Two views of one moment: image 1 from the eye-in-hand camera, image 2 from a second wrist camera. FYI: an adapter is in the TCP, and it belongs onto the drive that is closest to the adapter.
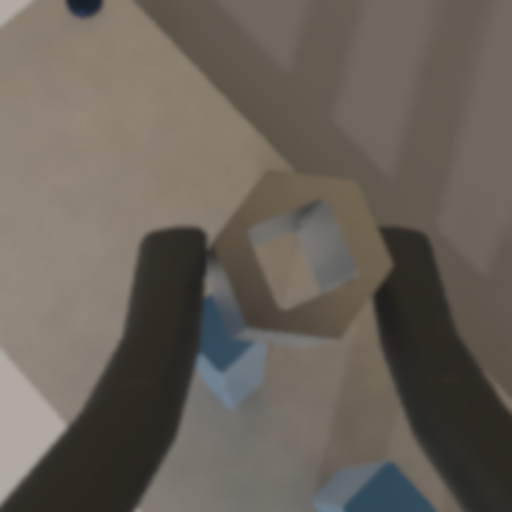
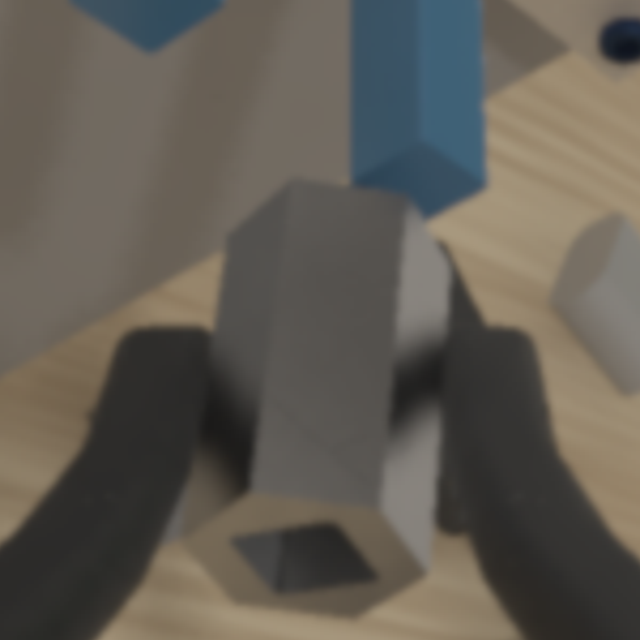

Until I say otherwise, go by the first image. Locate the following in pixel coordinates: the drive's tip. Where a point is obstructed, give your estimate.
(223,326)
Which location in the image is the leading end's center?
(275,277)
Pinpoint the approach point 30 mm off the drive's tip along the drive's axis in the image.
(214,277)
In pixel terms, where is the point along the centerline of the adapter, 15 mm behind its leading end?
(292,262)
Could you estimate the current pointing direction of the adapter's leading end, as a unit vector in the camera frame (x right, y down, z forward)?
[-0.11, 0.23, 0.97]
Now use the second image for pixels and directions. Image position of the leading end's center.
(339,246)
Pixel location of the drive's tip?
(418,185)
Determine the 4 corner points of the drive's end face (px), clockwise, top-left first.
(345,183), (423,139), (491,187), (414,228)
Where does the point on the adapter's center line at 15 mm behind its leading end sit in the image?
(317,444)
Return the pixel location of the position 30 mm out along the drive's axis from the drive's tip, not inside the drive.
(425,637)
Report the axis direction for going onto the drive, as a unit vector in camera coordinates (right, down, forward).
[0.00, -0.84, 0.54]
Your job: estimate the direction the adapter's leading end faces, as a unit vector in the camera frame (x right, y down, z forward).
[0.07, -0.79, 0.60]
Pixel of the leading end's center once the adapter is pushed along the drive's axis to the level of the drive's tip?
(339,227)
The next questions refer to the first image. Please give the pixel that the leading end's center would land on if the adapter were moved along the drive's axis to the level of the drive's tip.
(275,279)
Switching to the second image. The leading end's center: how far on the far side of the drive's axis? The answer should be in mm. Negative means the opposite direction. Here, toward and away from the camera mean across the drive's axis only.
+4
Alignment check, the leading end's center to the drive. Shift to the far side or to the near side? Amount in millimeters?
Near side, 4 mm
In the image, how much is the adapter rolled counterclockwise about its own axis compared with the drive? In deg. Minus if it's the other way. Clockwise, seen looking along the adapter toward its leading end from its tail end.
-20
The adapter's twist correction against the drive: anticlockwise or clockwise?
The twist correction is anticlockwise.
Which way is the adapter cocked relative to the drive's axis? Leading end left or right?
Right
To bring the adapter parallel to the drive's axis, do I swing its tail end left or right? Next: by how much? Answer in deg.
Right, 4°
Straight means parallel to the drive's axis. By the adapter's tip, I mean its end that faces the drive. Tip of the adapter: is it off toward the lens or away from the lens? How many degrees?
Away from the lens, 4°
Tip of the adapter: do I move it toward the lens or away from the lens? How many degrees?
Toward the lens, 4°
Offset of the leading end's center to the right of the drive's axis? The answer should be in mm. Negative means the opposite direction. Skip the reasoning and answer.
-5
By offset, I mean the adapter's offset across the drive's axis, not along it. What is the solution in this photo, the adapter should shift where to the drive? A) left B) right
B
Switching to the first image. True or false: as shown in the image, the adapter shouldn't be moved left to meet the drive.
False
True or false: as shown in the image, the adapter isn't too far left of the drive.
True
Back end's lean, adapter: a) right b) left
a
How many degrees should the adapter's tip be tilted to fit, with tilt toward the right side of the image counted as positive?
4°
